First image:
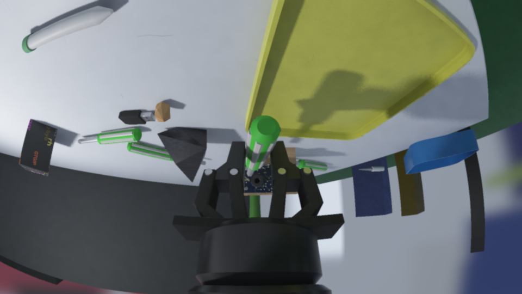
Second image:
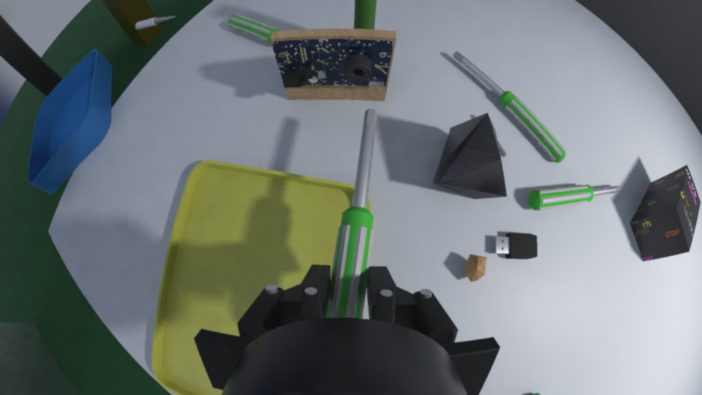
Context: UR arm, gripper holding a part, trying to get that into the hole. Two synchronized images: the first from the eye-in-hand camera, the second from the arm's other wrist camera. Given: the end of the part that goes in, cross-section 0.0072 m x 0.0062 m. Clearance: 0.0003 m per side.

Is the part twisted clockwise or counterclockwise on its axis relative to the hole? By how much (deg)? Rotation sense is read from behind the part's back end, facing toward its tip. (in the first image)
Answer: Unclear from this view: somewhere between 22° clockwise and 9° counterclockwise. A closer look or another angle would help.

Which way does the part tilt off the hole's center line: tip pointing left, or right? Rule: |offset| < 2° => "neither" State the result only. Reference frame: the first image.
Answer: Left

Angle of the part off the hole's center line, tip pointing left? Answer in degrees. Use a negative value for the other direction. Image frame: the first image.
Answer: 6

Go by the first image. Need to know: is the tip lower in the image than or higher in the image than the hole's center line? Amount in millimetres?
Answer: 3.9 mm higher

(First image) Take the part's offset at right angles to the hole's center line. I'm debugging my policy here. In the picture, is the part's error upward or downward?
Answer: Upward

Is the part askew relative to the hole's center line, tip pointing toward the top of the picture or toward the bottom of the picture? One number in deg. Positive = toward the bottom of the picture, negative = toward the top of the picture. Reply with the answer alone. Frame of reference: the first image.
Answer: 0
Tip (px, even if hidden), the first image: (249, 173)
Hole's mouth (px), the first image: (257, 180)
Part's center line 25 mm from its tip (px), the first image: (251, 169)
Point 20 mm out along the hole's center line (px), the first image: (256, 177)
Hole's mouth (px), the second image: (358, 73)
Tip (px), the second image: (371, 111)
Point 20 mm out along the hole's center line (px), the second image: (357, 98)
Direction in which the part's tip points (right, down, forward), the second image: [0.13, -0.95, 0.29]
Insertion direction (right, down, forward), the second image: [0.03, -0.96, 0.29]
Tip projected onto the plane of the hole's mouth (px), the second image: (370, 78)
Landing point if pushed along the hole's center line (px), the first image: (250, 177)
